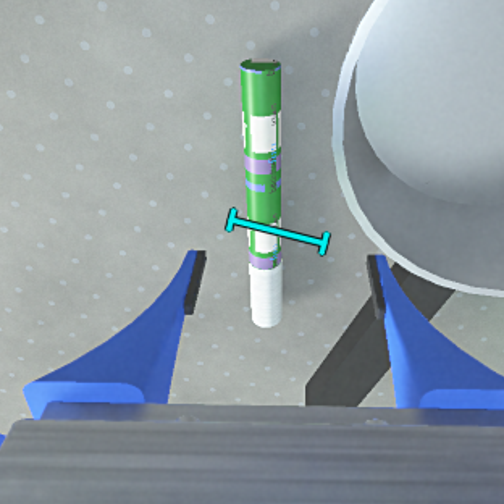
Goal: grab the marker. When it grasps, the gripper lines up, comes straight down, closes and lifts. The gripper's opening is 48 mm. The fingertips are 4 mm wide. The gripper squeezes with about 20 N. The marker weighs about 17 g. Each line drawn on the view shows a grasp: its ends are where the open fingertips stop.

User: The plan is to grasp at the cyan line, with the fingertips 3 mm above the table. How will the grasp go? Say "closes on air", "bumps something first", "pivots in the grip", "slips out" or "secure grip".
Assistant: secure grip
